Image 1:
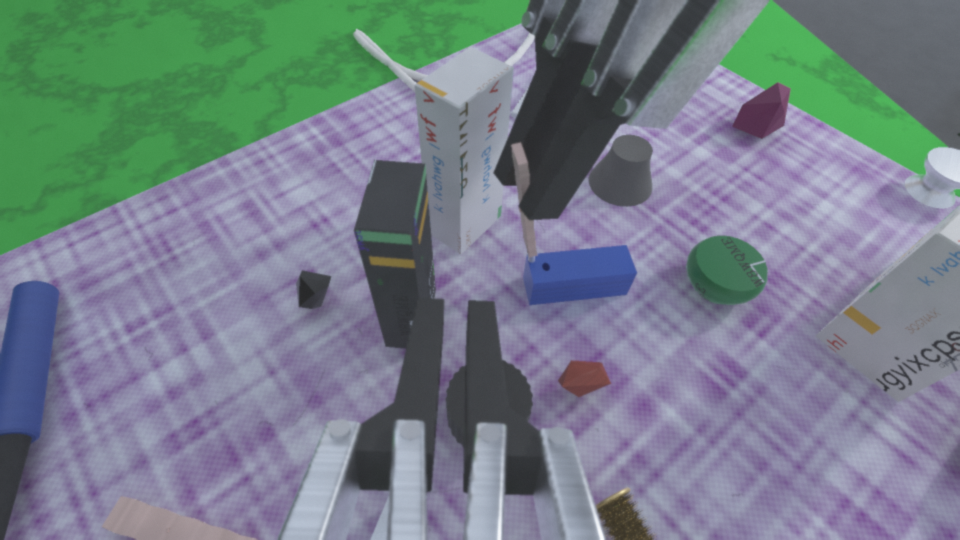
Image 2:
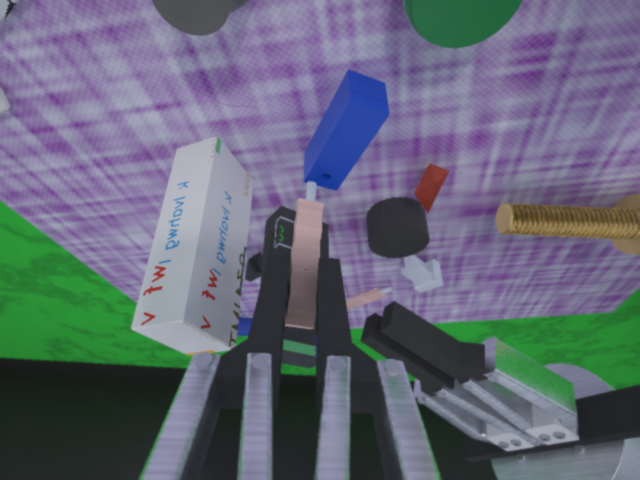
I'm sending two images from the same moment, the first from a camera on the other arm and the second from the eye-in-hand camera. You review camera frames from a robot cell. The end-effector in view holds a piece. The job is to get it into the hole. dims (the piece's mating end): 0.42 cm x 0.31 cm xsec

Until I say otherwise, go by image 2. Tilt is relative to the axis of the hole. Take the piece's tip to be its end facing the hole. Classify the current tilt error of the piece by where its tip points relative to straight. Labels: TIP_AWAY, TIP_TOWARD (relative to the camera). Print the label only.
TIP_TOWARD

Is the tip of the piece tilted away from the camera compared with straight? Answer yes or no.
no

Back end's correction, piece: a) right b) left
a

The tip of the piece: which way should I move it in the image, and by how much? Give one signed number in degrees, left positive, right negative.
4°

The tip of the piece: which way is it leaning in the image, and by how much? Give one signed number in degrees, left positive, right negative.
-4°

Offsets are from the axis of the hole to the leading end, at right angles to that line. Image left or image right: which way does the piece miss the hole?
Image left

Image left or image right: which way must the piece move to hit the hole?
Image right

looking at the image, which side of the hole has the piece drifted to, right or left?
left

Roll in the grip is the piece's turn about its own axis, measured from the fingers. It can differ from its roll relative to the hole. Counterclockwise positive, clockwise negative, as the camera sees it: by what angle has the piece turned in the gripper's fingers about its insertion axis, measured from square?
-16°

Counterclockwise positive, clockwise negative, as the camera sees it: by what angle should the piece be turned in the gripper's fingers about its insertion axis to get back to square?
16°

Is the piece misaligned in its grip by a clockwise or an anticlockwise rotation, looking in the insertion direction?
Clockwise

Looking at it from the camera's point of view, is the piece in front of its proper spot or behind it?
behind

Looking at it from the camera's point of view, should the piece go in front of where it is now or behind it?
front

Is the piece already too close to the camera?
No
